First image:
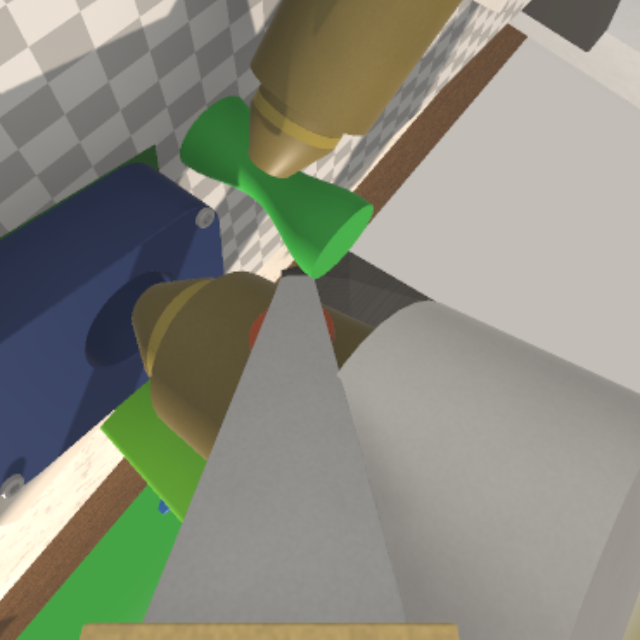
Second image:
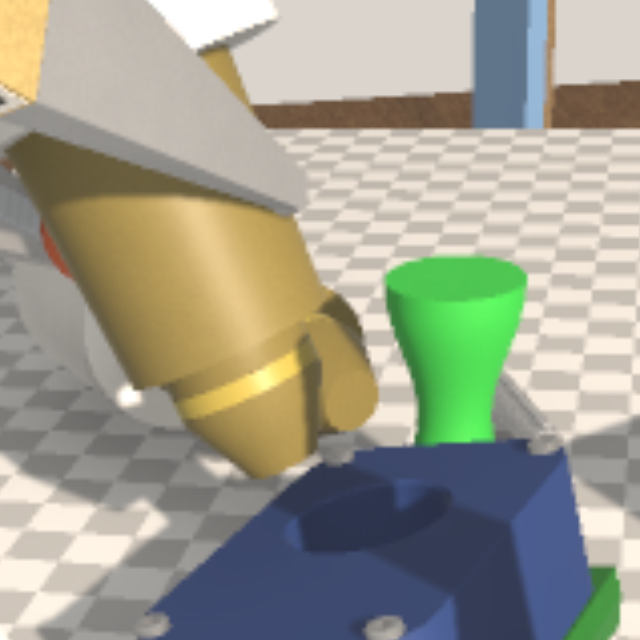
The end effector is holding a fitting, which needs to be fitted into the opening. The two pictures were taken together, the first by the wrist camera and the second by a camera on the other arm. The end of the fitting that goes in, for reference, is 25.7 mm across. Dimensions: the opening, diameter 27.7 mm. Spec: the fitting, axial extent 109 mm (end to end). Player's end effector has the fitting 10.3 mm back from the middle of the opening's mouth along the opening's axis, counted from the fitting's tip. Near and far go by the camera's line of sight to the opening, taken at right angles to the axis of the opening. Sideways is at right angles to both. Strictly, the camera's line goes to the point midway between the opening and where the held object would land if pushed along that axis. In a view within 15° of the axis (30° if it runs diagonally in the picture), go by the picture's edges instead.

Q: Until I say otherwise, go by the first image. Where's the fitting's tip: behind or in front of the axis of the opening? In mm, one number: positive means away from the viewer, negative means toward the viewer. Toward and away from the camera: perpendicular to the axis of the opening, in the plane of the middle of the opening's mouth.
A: -12.6
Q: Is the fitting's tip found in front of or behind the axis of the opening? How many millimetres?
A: 12.6 mm in front
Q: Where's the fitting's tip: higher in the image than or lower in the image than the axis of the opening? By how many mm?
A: 5.0 mm higher
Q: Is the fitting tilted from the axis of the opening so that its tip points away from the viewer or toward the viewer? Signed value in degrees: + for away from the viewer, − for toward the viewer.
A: 10.9
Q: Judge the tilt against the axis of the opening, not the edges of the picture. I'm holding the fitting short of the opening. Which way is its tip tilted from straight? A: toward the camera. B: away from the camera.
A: B
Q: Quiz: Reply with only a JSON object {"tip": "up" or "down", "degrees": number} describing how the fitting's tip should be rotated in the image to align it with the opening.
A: {"tip": "up", "degrees": 4.8}
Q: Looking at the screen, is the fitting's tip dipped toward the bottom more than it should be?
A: Yes
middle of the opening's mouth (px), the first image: [134, 320]
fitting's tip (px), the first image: [154, 308]
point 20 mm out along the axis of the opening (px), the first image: [186, 365]
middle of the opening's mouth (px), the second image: [367, 515]
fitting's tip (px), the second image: [284, 462]
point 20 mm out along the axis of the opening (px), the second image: [339, 405]
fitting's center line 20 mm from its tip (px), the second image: [235, 357]
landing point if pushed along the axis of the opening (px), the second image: [298, 516]
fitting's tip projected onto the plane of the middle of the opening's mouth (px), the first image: [127, 285]
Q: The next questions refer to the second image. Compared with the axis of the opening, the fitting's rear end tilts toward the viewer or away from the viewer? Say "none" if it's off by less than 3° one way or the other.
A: away
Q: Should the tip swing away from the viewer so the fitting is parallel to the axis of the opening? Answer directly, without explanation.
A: yes
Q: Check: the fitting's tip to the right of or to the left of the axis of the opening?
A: left
